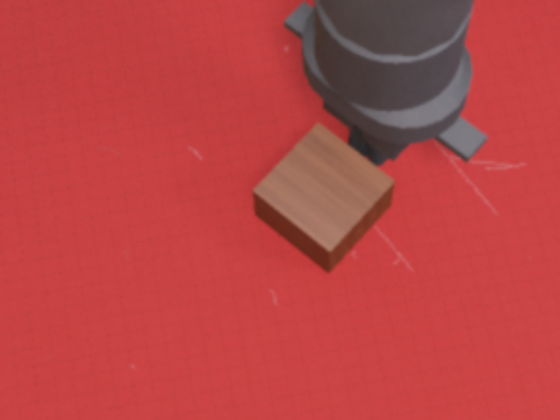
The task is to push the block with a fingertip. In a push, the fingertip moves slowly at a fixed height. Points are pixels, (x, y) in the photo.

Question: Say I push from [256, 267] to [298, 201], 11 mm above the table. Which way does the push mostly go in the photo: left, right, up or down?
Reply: up

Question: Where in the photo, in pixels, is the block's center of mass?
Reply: [323, 198]

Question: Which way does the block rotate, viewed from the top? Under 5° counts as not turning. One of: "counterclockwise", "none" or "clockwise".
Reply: clockwise
